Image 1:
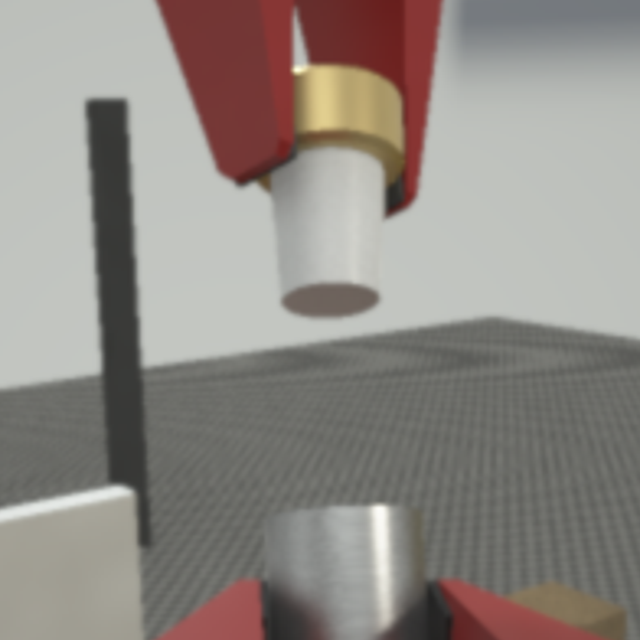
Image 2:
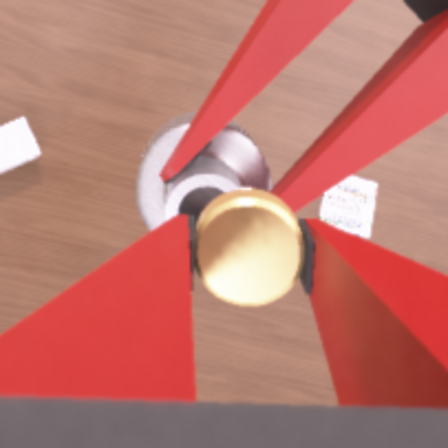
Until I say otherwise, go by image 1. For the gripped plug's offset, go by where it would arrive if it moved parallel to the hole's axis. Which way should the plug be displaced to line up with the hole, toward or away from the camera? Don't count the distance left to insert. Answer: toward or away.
away

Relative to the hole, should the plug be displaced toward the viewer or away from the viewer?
Away from the viewer

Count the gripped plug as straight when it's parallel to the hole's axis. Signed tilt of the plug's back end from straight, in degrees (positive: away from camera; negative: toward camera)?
+3°
